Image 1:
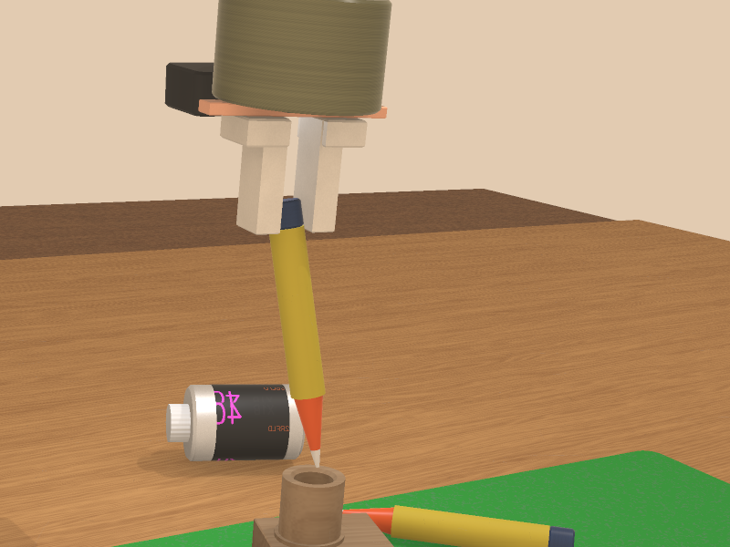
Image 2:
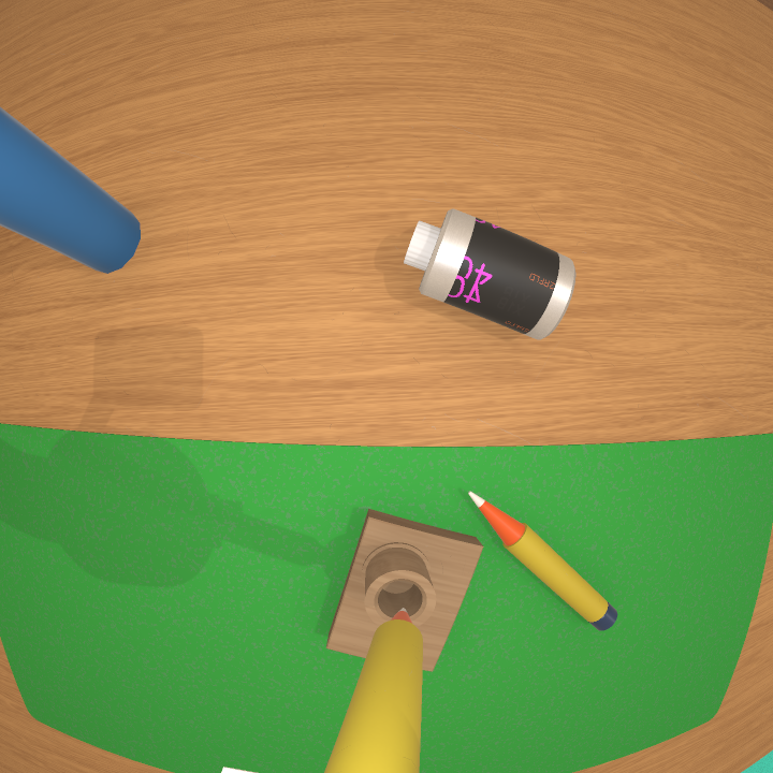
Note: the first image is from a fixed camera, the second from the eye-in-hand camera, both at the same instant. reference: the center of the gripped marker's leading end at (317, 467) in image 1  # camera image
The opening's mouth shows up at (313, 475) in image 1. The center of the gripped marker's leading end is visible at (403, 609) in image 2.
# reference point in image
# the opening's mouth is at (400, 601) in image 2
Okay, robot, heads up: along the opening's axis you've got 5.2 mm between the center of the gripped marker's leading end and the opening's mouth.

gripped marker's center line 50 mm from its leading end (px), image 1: (305, 372)
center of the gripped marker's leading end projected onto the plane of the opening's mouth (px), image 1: (316, 476)
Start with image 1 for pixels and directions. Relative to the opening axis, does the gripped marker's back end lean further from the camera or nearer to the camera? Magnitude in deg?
further, 4°
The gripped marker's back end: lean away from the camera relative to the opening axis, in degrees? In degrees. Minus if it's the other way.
4
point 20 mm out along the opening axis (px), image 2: (403, 623)
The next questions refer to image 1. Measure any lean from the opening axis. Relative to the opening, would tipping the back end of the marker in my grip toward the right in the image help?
Yes
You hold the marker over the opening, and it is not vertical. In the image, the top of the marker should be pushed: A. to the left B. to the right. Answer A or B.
B
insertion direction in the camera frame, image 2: [-0.04, 0.04, 1.00]
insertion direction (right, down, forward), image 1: [-0.08, 0.97, 0.21]
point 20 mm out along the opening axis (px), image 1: (316, 439)
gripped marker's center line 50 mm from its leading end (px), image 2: (395, 654)
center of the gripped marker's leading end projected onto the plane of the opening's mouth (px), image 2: (402, 604)
